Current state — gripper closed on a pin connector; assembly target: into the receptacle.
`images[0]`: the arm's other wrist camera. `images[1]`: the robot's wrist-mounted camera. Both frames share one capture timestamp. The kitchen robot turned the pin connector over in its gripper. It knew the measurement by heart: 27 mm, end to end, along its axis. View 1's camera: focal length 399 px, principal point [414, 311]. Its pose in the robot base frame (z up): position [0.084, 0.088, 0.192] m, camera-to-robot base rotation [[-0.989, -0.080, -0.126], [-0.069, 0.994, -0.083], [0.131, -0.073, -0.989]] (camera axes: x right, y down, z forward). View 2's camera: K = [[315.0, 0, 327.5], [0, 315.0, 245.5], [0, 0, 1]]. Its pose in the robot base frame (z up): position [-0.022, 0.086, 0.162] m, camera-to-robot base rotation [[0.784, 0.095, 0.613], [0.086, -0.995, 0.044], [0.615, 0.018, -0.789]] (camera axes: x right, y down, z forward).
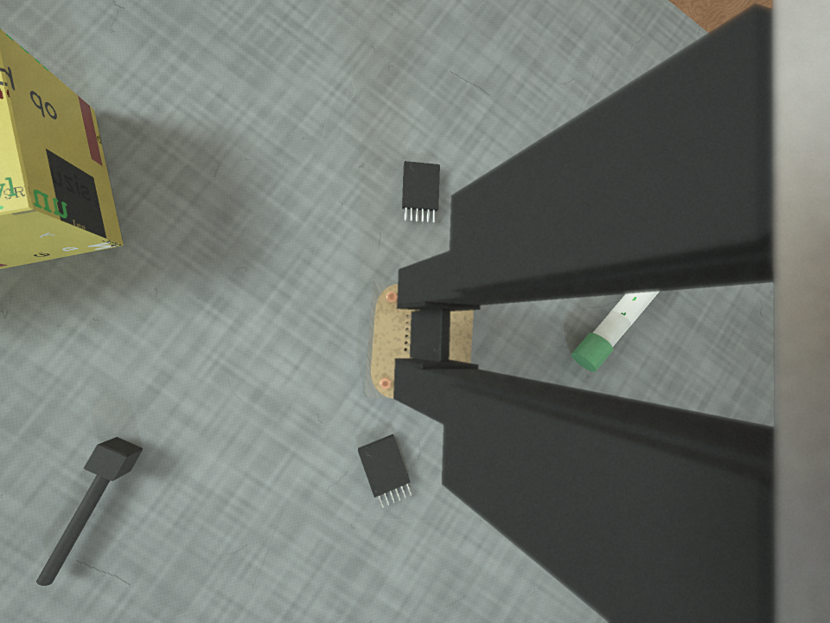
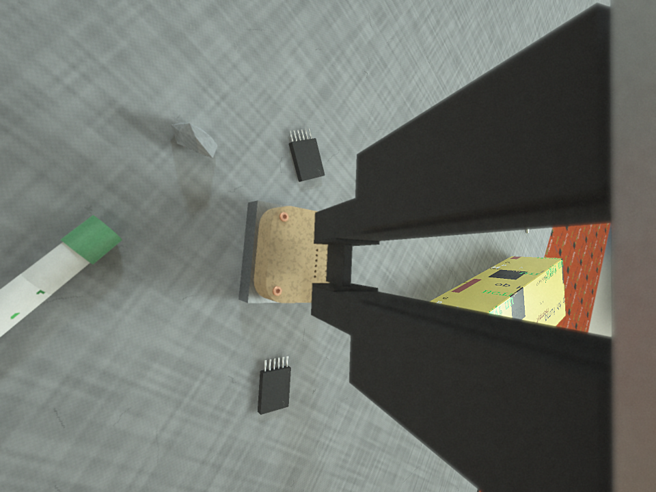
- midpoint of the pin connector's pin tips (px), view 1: [407, 334]
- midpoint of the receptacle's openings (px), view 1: [407, 333]
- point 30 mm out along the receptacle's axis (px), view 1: [418, 331]
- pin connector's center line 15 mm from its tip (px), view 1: [427, 334]
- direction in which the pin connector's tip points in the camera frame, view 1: [-0.46, 0.04, 0.89]
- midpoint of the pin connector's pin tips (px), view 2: [326, 263]
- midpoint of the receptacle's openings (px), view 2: [316, 263]
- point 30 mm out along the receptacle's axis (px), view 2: [359, 267]
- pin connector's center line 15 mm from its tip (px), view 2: [337, 264]
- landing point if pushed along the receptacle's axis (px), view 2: [317, 262]
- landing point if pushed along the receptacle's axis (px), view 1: [405, 334]
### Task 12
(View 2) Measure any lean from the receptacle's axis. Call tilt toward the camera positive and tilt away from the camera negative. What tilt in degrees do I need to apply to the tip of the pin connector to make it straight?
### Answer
+20°
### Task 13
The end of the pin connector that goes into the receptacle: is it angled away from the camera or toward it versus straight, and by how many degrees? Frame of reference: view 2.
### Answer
Away from the camera, 20°
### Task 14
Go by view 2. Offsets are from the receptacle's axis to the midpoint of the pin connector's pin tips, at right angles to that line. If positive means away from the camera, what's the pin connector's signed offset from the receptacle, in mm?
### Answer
+0.6 mm
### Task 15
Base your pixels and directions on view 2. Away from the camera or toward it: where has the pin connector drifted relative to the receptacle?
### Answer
Away from it
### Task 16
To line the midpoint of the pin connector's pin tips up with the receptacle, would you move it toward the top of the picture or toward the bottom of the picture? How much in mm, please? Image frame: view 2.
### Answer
0.7 mm down
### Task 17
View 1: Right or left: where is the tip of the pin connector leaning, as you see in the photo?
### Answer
left
